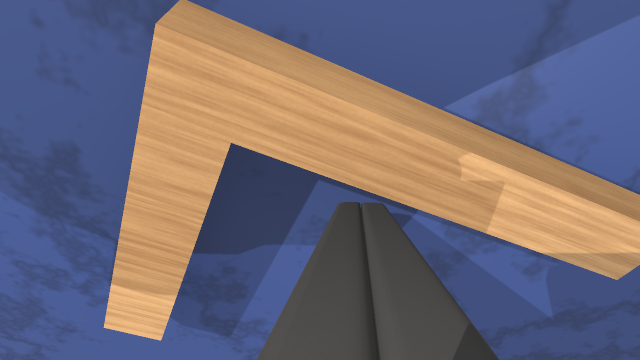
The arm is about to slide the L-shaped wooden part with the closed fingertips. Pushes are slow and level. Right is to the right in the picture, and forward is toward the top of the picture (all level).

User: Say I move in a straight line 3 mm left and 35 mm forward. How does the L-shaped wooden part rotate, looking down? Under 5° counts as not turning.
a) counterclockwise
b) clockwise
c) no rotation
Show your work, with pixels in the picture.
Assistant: The push goes from (360, 210) to (356, 102).
In the picture, it goes mostly up.
The center of mass is at (310, 193).
The push's line passes right of the center of mass.
Pushing up, right of the center of mass, turns it counterclockwise.
Answer: a
